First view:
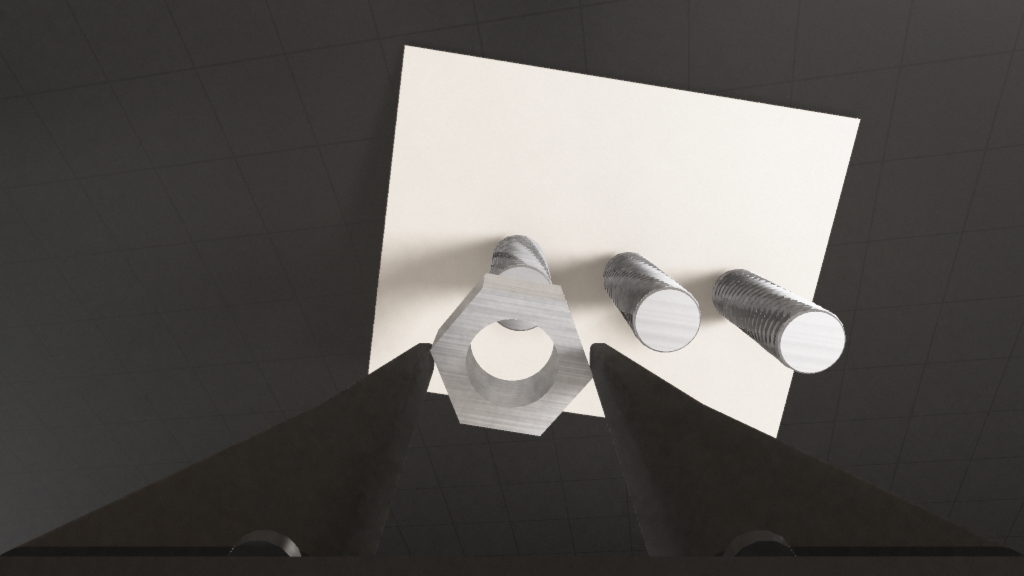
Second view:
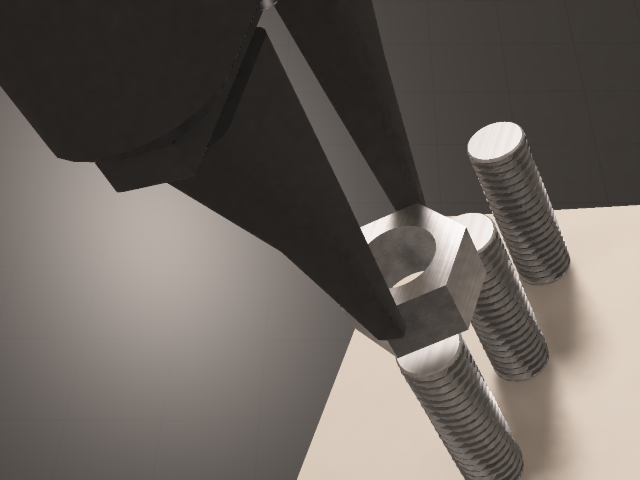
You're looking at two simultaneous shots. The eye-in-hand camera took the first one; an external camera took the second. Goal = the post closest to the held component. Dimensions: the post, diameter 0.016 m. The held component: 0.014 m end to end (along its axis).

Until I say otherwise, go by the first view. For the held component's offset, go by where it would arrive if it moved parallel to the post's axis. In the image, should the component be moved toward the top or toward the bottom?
Top
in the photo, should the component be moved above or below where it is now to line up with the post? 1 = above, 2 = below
1
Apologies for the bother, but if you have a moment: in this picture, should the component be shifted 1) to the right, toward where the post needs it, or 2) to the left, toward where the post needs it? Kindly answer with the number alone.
1
